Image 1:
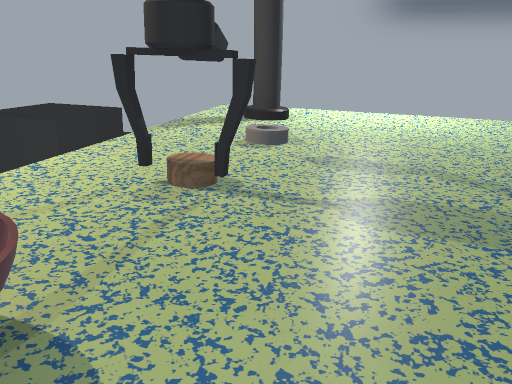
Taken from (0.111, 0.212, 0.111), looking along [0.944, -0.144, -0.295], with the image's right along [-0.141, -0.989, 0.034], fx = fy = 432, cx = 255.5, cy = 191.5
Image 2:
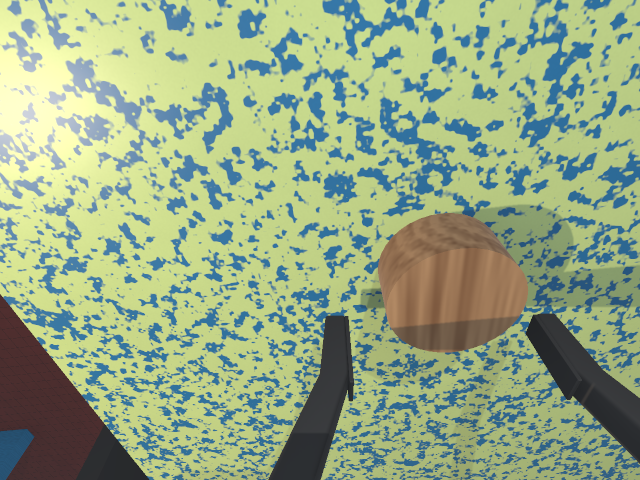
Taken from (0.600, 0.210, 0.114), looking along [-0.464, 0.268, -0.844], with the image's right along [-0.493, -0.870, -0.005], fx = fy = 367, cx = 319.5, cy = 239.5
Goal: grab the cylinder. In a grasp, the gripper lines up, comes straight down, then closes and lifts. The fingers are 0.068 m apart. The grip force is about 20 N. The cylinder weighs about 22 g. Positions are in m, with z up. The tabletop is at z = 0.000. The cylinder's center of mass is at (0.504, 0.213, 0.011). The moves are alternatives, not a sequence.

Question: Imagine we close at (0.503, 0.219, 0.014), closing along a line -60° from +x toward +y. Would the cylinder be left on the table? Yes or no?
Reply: No

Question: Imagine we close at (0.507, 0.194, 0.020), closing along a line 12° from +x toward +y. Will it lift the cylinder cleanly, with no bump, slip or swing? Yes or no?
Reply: No

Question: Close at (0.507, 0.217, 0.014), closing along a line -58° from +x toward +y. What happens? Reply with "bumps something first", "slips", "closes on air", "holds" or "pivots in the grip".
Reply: holds
